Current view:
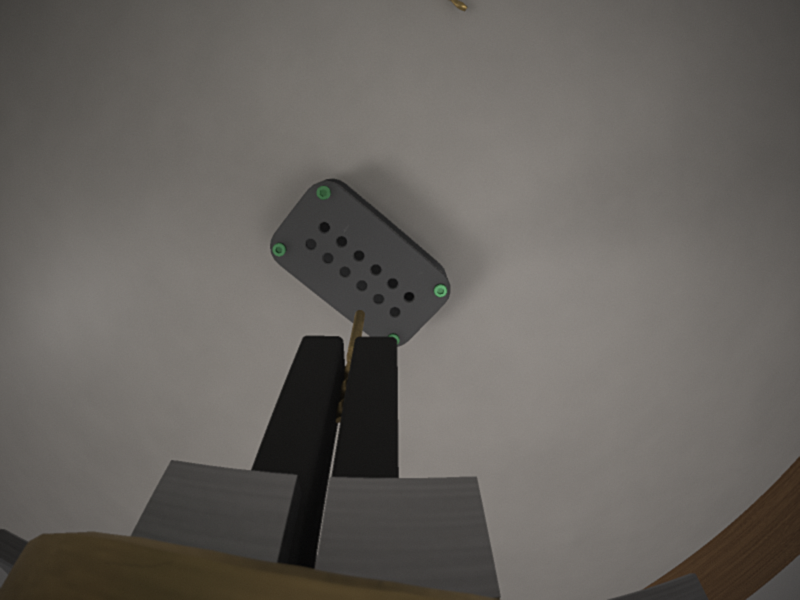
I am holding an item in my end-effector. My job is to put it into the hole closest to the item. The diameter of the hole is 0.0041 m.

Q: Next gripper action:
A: Swing the item's back end 3° to the near side, pivoting on its leading end. Shift the item 1.8 mm left and 1.9 mm to the near side. Then slide it straight in.
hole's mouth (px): x=362, y=285
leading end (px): x=360, y=313
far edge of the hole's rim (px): x=360, y=290
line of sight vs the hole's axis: 20°
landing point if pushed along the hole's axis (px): x=365, y=291
